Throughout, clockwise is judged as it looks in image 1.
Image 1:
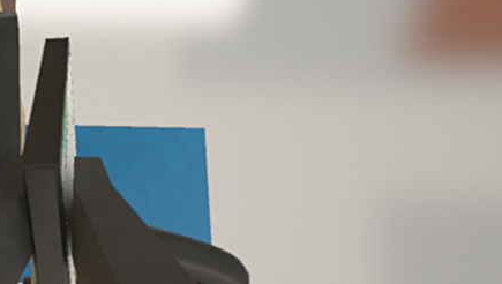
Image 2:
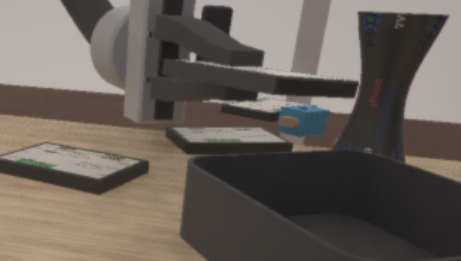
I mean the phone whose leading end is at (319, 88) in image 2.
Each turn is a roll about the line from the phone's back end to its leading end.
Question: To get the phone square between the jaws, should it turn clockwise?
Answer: yes
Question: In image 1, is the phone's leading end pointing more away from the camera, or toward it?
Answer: away
